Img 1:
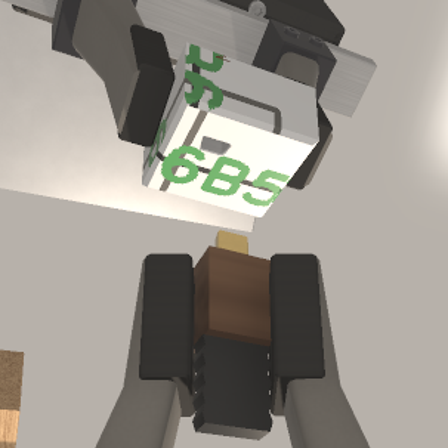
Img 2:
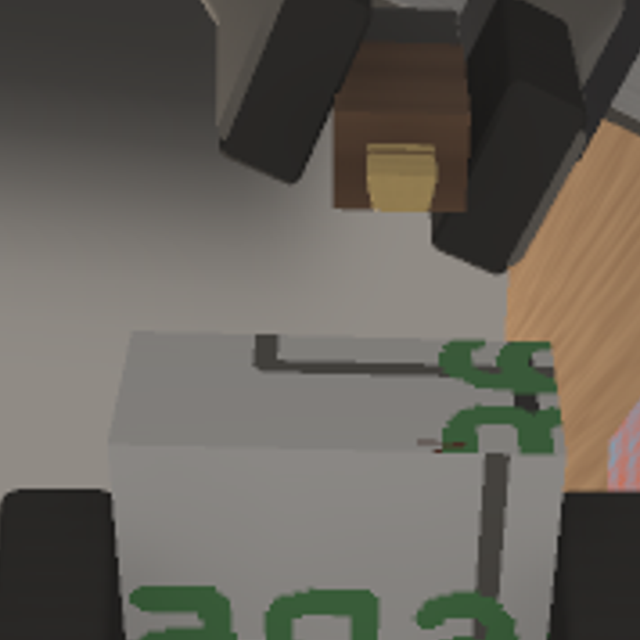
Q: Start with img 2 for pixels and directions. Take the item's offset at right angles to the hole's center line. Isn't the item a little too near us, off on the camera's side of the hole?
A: Yes
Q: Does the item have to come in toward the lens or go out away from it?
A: out
